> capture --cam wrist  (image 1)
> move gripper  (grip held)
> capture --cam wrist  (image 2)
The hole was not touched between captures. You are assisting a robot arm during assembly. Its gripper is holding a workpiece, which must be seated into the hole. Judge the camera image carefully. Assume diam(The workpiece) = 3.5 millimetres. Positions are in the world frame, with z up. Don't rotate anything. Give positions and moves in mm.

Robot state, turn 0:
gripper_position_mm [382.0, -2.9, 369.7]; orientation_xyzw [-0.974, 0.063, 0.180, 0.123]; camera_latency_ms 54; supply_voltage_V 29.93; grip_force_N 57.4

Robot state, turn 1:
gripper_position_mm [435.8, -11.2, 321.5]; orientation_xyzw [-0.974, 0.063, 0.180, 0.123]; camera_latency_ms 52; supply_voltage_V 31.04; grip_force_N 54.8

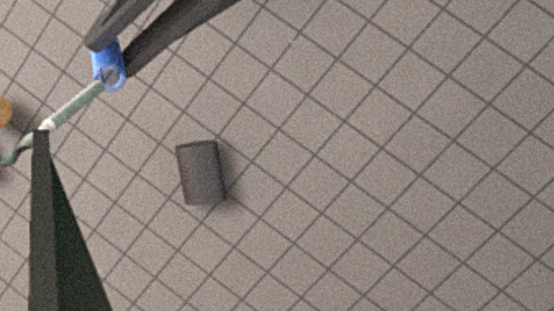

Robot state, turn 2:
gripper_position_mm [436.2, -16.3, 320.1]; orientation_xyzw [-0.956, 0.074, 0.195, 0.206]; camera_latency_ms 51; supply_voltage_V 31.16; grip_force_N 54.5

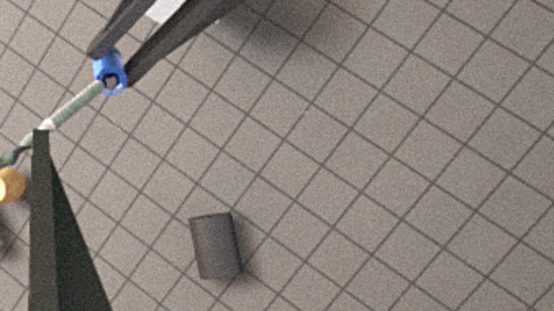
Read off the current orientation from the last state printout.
[-0.956, 0.074, 0.195, 0.206]
